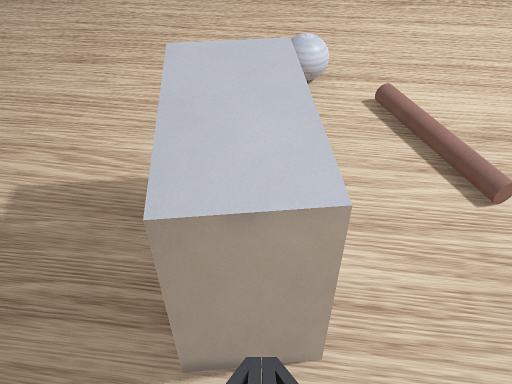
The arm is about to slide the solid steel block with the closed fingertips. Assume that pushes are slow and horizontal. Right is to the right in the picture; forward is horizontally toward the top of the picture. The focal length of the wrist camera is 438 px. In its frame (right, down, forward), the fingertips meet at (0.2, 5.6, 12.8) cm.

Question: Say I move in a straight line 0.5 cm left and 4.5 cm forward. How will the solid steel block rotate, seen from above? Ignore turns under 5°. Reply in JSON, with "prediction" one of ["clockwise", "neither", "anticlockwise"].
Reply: {"prediction": "neither"}

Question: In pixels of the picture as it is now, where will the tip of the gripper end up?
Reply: (245, 261)
